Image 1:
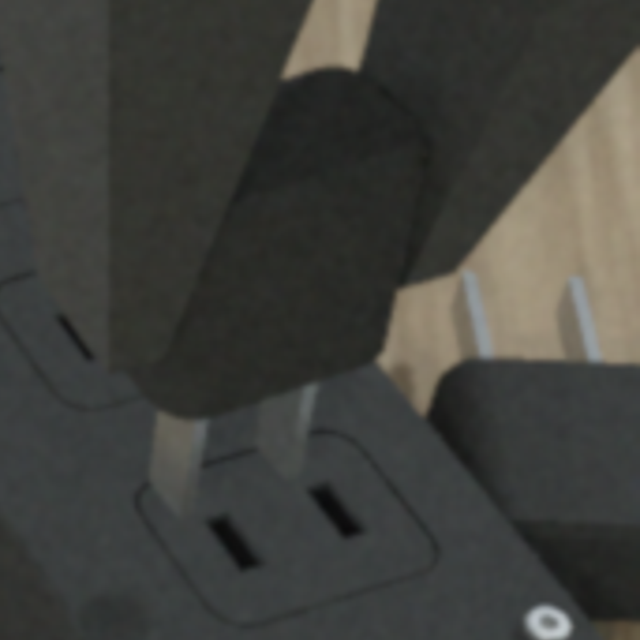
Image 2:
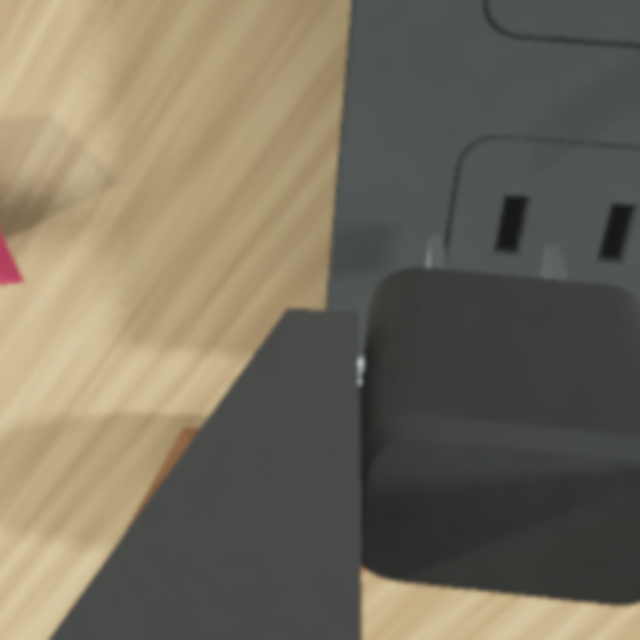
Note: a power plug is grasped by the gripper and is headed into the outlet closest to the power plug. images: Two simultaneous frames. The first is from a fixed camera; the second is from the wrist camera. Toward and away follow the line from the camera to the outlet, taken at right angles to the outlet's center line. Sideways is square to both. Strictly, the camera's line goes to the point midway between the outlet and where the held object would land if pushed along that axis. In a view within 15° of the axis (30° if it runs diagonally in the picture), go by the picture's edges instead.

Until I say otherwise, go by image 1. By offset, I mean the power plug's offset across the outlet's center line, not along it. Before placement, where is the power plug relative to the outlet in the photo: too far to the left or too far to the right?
It's too far to the left.
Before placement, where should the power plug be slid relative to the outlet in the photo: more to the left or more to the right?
It should be slid more to the right.
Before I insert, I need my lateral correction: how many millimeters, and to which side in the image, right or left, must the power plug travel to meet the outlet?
7.5 mm, right
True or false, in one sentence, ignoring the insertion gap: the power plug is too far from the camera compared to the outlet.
False, it is not too far from the camera.
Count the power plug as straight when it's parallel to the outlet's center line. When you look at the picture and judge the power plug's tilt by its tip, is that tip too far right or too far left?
The tip is too far right.
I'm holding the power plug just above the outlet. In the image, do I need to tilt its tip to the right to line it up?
No
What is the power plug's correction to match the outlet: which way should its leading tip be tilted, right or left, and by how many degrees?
Left, 5 degrees
